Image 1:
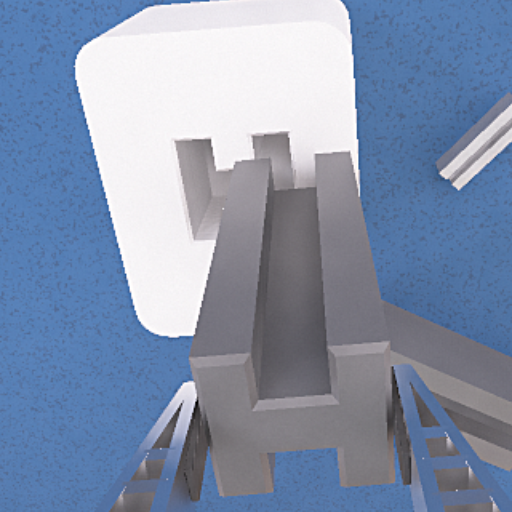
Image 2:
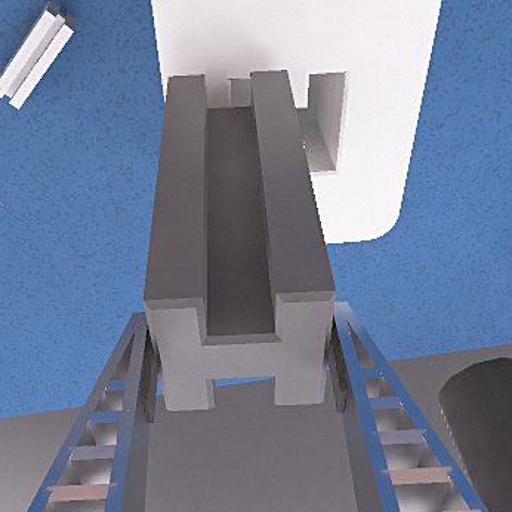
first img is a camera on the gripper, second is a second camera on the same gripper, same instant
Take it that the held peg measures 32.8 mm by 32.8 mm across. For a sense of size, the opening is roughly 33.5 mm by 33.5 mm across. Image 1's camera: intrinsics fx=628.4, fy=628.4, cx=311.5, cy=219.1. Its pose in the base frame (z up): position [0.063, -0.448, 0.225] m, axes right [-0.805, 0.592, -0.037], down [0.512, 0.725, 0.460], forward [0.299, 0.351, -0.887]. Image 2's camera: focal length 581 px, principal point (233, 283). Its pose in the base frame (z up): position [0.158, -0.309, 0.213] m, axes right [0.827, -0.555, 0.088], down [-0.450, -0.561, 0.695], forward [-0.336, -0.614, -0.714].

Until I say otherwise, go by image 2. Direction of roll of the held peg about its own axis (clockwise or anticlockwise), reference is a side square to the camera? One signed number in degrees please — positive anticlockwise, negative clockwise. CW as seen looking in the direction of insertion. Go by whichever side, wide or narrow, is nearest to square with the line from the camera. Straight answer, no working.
0.0

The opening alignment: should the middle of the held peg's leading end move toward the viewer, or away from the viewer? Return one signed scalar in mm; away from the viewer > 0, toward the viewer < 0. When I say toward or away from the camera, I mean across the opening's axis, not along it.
8.2
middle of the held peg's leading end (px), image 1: (298, 205)
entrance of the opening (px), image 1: (238, 191)
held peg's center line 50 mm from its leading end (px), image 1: (298, 302)
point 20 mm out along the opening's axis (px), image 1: (228, 221)
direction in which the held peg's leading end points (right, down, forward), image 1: [-0.02, -0.46, 0.89]
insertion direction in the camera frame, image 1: [0.04, -0.46, 0.89]
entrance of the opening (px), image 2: (287, 130)
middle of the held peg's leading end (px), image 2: (230, 124)
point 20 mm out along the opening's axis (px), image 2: (298, 166)
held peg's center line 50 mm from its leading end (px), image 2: (235, 232)
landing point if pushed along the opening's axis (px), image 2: (229, 120)
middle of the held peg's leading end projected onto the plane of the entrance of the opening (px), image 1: (298, 201)

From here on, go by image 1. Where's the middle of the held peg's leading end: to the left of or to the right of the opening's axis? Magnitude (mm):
right, 18.2 mm

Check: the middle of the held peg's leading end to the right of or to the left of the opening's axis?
right
